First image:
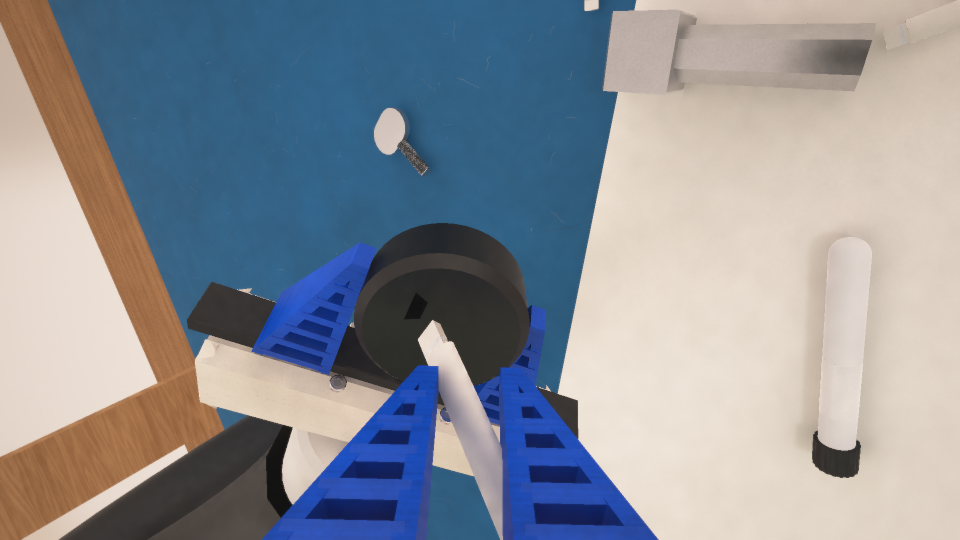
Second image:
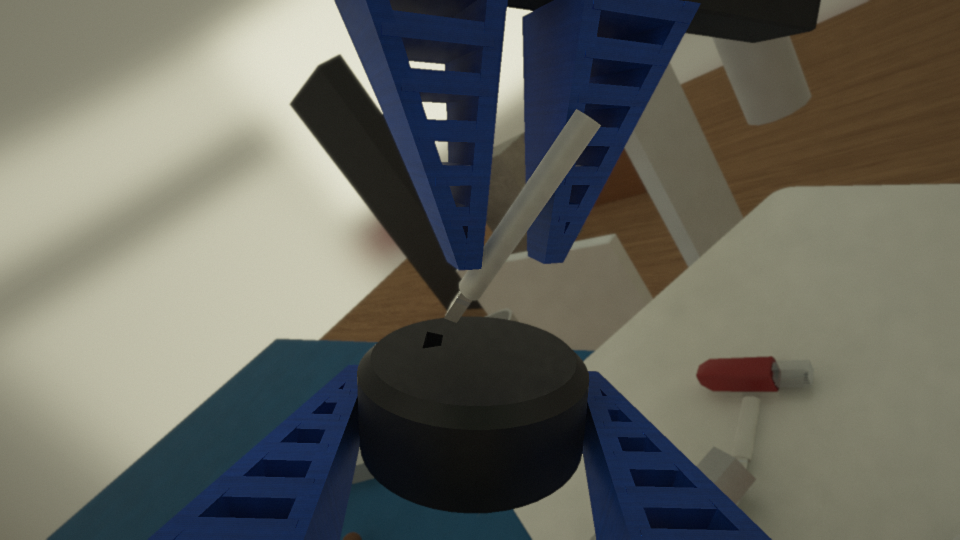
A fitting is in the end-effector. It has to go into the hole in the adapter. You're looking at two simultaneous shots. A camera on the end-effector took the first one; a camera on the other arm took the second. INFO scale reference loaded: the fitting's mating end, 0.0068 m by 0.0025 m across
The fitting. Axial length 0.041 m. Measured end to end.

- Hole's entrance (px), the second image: (433, 339)
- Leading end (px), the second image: (453, 314)
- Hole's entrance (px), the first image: (416, 308)
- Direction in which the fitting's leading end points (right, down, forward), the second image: [-0.53, 0.78, 0.33]

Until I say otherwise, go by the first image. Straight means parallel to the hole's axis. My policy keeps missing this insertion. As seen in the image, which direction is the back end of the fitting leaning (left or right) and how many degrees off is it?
Right, 27.7 degrees

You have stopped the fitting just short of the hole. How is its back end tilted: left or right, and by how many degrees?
Right, 27.7°
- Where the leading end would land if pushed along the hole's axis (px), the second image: (452, 340)

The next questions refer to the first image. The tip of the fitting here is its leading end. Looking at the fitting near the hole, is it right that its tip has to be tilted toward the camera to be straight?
No

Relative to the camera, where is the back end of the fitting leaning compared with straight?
Away from the camera
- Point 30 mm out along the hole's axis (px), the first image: (396, 419)
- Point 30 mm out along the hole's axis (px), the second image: (434, 177)
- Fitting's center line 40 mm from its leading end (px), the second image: (583, 124)
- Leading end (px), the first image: (429, 329)
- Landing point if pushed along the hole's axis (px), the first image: (432, 314)

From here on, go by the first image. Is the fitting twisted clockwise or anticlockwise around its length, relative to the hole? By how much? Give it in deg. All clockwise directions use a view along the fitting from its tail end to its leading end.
Clockwise, 6.8°

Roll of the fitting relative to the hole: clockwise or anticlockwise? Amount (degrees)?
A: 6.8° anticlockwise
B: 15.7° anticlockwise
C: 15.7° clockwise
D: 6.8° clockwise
D
